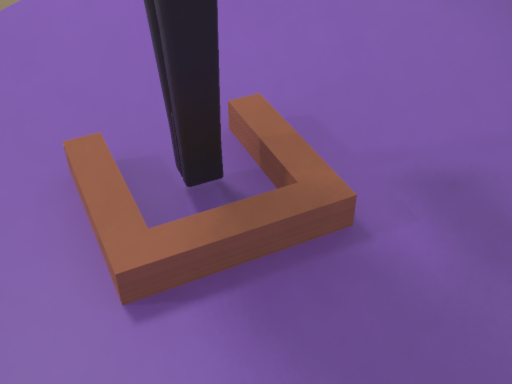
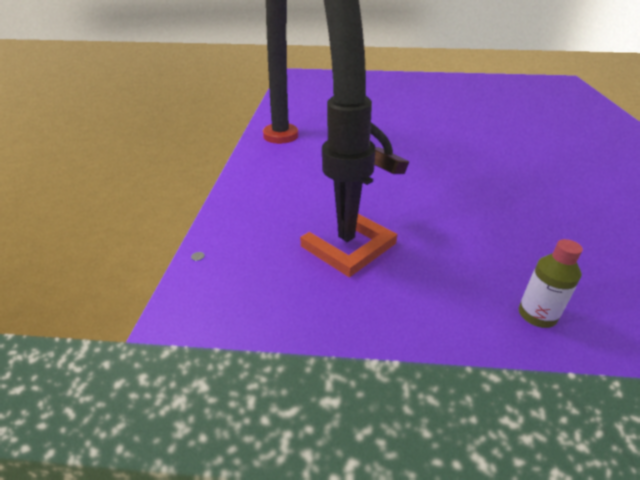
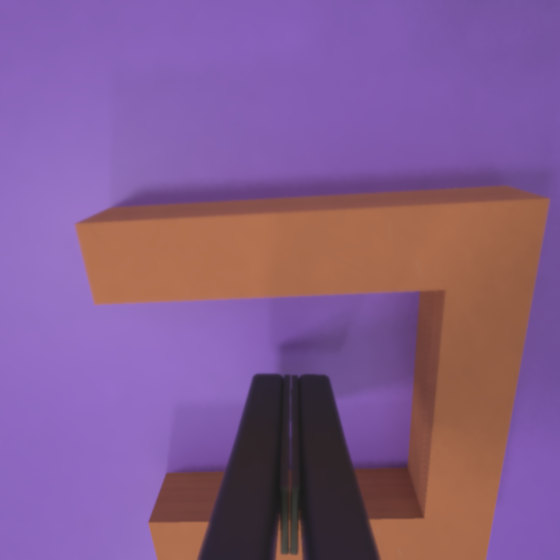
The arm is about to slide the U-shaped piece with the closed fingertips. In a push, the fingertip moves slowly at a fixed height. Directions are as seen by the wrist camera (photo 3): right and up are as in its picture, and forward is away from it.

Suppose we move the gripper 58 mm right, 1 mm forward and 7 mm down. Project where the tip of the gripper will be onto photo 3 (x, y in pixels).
[480, 423]

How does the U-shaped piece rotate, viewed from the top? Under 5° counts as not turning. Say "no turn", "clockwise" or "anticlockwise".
no turn
